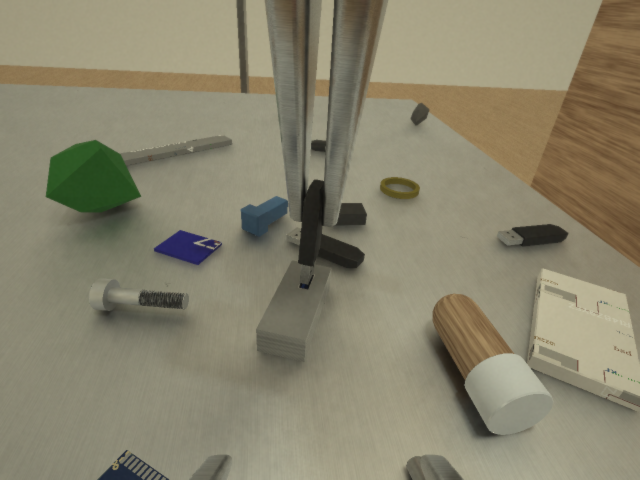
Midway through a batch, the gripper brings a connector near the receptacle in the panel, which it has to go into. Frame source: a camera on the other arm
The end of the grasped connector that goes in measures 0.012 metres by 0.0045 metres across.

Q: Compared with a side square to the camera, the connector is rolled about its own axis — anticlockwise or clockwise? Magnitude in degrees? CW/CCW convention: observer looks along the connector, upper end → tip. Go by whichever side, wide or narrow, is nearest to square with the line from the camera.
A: 11° clockwise
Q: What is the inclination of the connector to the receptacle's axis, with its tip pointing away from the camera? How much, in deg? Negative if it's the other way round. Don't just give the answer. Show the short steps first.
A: If it were straight, the connector would be seen about 51° from end-on
It's seen about 53° from end-on
Its upper end leans 53 - 51 = 2° further from the camera, so its tip points nearer to the camera
Final answer: -2
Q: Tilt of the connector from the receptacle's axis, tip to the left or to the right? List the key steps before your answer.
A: Tip at [306, 277]
50 mm back along its center line: [316, 186]
If it were straight, that would be at [311, 187]
The difference has a component of 5.3 px to the right
At about 2.28 px/mm, that's 5.3 / 2.28 = 2.3 mm
Its upper end leans asin(2.3 / 50) = 3° that way, so its tip points to the left
Final answer: Left
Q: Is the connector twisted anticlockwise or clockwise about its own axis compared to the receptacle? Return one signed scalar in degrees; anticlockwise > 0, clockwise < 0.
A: 0
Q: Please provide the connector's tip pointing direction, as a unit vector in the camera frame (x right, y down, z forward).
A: [-0.11, 0.85, 0.52]
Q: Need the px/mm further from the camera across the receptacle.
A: 1.2
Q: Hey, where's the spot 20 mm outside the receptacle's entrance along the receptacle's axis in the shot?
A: [308, 248]
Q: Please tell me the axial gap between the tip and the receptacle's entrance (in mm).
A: 2.5
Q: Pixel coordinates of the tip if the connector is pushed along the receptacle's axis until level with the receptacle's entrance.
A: [306, 280]
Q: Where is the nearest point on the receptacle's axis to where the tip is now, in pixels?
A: [306, 277]
